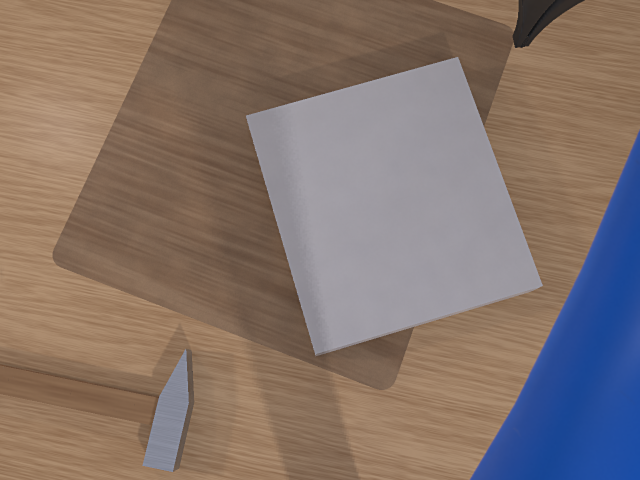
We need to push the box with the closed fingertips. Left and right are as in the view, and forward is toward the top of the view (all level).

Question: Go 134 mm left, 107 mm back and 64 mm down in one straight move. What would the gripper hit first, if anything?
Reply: The box
